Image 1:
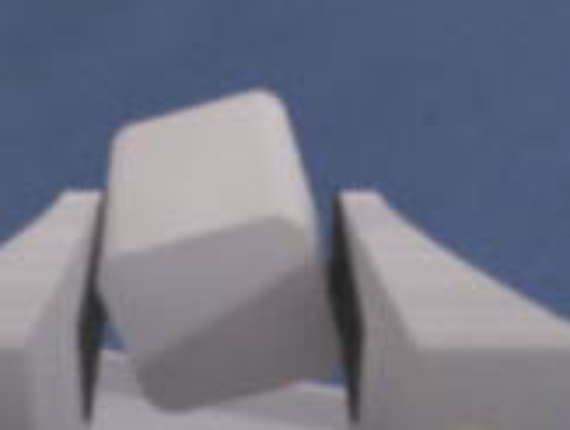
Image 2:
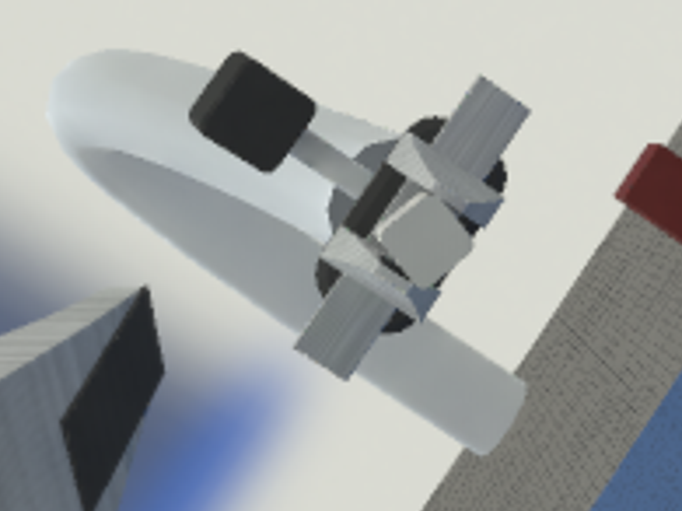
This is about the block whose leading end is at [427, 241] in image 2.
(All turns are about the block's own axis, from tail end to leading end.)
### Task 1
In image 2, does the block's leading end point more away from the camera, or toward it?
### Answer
toward
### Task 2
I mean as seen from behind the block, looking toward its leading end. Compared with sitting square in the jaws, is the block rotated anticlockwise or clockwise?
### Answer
anticlockwise
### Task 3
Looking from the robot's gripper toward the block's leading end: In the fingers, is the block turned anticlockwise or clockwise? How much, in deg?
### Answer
anticlockwise, 17°
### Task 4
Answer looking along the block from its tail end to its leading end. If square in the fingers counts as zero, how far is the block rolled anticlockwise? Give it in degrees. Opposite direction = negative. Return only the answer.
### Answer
17
